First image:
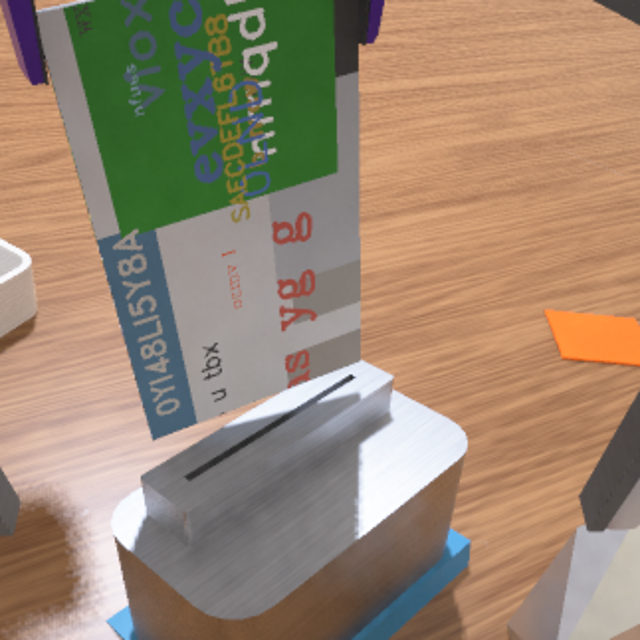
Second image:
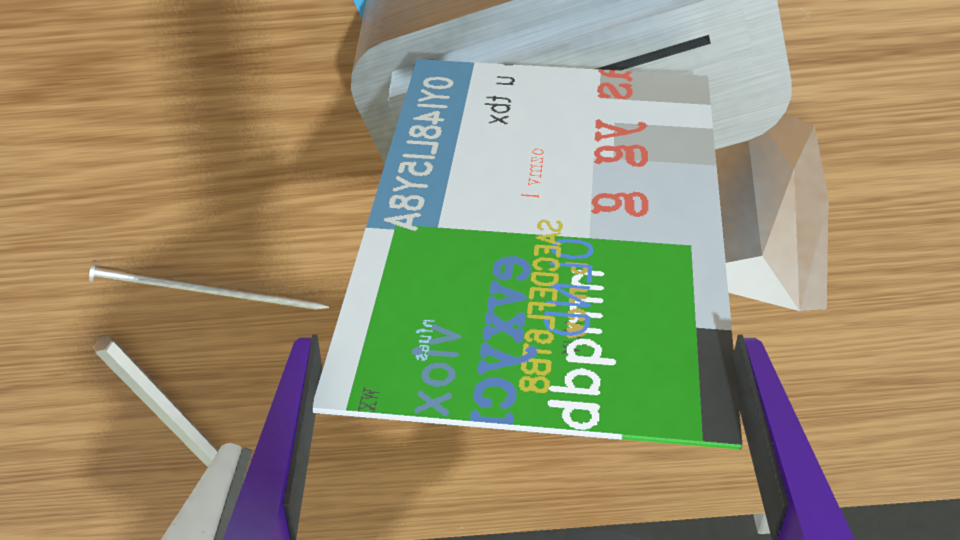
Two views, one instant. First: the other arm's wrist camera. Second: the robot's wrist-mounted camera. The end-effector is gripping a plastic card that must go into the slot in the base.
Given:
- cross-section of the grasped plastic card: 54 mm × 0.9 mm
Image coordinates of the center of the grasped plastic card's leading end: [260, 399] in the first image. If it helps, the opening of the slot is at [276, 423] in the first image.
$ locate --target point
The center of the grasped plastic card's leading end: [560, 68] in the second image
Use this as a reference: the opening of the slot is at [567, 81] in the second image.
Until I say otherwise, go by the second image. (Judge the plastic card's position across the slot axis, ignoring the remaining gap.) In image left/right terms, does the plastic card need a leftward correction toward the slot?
No
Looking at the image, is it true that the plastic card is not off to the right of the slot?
Yes
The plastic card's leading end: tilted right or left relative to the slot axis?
Right
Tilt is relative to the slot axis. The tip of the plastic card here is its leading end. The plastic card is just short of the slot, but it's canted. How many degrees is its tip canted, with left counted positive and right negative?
-6°
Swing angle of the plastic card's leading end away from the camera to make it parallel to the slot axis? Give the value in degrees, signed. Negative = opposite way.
1
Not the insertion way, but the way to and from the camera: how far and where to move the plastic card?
5 mm farther from the camera
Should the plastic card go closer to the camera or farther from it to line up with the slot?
Farther
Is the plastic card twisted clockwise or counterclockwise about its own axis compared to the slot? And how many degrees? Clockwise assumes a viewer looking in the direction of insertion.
19° clockwise
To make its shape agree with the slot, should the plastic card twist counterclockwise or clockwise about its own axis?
Counterclockwise
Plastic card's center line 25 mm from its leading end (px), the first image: [248, 309]
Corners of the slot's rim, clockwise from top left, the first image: [184, 476], [349, 374], [355, 377], [190, 480]
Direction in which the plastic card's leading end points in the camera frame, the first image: [0.09, 0.69, 0.72]
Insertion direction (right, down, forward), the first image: [0.01, 0.74, 0.67]
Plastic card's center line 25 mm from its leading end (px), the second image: [552, 146]
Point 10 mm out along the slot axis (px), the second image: [571, 109]
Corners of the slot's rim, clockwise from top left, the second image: [433, 117], [707, 35], [709, 44], [437, 125]
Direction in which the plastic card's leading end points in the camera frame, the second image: [0.11, -0.67, 0.74]
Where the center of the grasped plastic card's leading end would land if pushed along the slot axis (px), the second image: [559, 57]
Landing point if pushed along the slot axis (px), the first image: [260, 413]
